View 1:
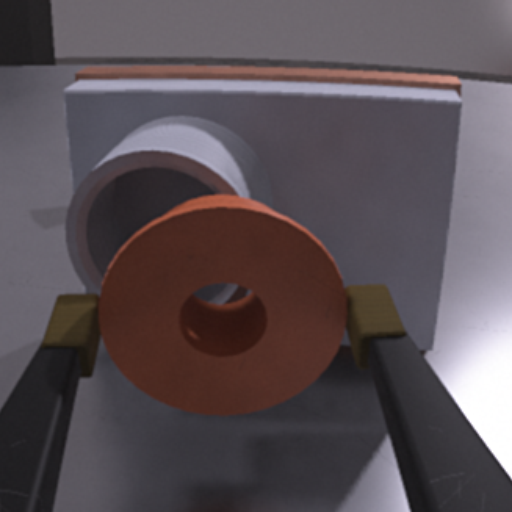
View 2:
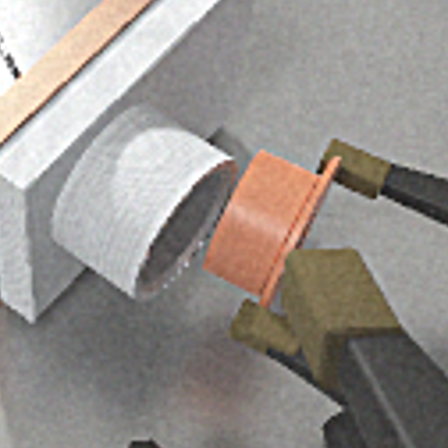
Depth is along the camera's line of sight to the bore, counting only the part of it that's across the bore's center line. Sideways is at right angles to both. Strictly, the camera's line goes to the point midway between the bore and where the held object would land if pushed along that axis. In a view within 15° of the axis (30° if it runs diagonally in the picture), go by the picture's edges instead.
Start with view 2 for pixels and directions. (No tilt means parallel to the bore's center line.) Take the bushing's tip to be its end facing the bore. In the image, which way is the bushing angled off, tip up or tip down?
Tip down
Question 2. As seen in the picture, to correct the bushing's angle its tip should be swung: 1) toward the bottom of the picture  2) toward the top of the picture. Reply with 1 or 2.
2
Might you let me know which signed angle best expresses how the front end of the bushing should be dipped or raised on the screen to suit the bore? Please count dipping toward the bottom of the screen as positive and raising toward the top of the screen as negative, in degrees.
-8°
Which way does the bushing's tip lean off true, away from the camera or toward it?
Toward
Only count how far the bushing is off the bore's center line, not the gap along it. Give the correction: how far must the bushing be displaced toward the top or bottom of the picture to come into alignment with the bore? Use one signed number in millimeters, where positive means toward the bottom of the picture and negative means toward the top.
+12.6 mm
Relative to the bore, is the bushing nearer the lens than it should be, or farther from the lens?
Farther
